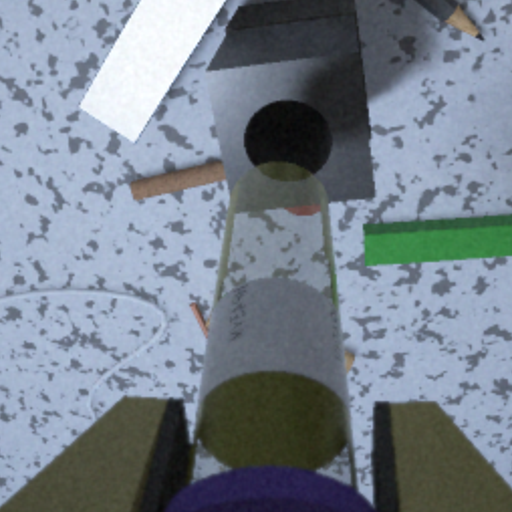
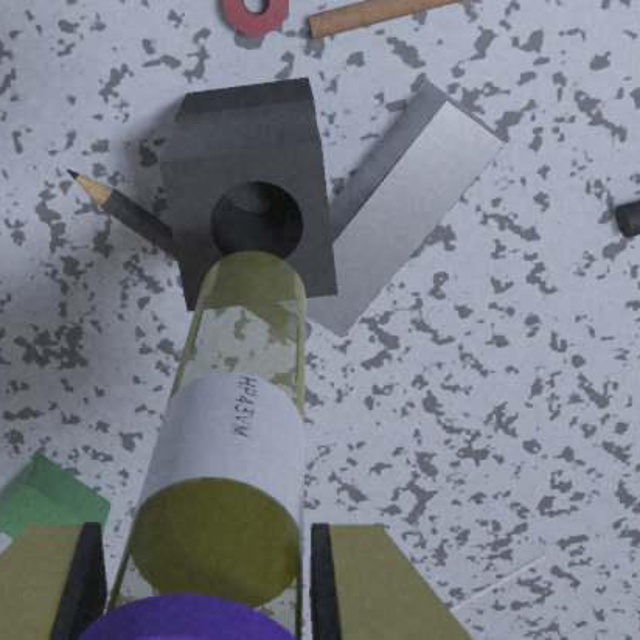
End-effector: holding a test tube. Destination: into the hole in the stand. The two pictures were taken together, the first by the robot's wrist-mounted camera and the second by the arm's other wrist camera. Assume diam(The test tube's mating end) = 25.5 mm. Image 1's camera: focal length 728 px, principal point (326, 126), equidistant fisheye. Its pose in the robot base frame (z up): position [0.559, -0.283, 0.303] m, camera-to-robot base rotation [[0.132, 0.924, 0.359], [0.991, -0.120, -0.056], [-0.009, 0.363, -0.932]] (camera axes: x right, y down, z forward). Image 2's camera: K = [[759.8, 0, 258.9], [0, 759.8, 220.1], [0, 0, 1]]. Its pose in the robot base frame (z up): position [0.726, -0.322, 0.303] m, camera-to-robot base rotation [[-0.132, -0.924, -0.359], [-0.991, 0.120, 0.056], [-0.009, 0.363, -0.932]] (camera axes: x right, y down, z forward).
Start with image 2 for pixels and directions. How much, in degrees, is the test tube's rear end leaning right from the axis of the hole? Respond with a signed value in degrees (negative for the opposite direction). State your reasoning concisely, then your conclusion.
Tip at (253, 297)
50 mm back along its center line: (234, 423)
If it were straight, that would be at (248, 422)
The difference has a component of 14.5 px left
At about 5.5 px/mm, that's 14.5 / 5.5 = 2.6 mm
Its rear end leans asin(2.6 / 50) = 3° that way, so its tip points right
Answer: -3
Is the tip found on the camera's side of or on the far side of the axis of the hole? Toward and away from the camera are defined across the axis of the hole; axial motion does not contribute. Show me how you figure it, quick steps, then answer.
Image 2: tip at (253, 297), hole at (256, 225)
Image 1: tip at (279, 205), hole at (287, 141)
Let g be the gap along the axis, d the offset away from image 2's camera, and s the offset to the right in image 2
s ≈ -0.3 mm
In image 2 it looks 17.4 mm out along the axis: 0.37 g + 0.93 d = 17.4
In image 1 it looks 16.5 mm out along the axis: 0.39 g - 0.91 d + 0.12 s = 16.5
Solving: g = 44.6 mm, d = 1.0 mm
Answer: Far side
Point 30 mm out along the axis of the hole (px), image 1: (281, 183)
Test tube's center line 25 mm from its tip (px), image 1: (277, 256)
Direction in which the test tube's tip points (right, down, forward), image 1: [-0.04, -0.36, 0.93]
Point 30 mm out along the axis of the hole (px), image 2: (255, 268)
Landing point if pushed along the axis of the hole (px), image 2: (255, 228)
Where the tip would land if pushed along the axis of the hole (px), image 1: (288, 139)
